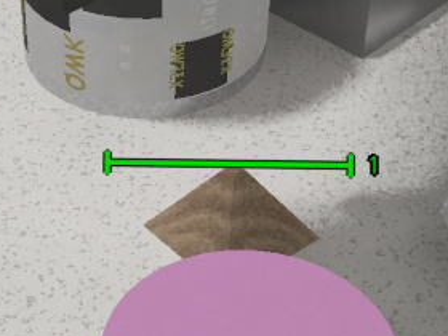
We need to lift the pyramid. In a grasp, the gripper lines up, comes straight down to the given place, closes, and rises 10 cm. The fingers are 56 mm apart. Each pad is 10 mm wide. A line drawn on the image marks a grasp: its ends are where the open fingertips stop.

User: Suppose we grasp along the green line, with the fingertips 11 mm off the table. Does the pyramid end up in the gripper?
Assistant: No.
